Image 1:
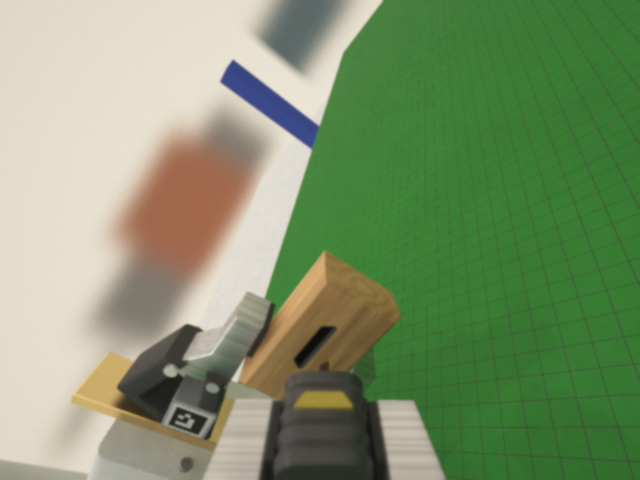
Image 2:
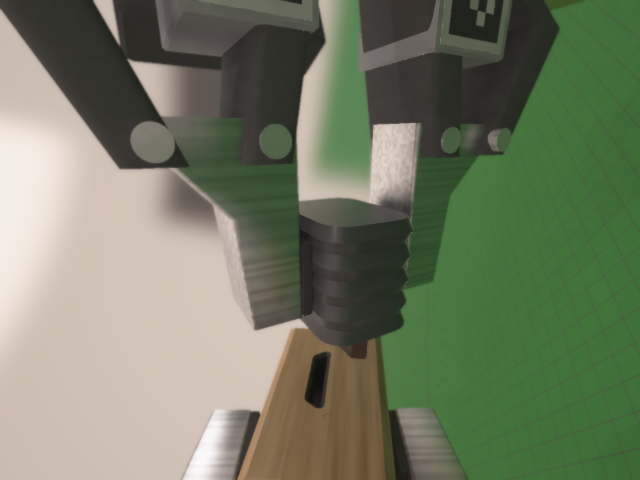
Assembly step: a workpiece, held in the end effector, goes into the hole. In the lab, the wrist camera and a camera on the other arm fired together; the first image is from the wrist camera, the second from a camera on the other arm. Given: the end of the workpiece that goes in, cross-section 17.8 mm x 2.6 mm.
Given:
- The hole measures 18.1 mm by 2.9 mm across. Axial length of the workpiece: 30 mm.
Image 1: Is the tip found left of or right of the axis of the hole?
right
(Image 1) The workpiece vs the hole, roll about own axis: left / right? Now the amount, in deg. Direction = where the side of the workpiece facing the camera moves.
35 degrees left
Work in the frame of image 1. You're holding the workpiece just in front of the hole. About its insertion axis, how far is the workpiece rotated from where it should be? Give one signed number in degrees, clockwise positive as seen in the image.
-35°
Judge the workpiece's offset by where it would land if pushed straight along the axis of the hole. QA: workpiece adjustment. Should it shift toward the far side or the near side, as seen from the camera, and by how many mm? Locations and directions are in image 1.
Near side, 3 mm
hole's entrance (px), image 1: (313, 346)
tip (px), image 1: (324, 384)
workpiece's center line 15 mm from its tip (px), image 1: (323, 434)
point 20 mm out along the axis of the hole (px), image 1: (310, 401)
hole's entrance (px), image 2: (318, 376)
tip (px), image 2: (338, 339)
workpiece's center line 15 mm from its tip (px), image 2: (339, 278)
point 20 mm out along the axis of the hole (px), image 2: (318, 302)
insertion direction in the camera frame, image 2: [0.00, 0.94, 0.34]
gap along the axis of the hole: 11 mm
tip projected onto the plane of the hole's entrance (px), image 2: (337, 380)
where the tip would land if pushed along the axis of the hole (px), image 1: (324, 355)
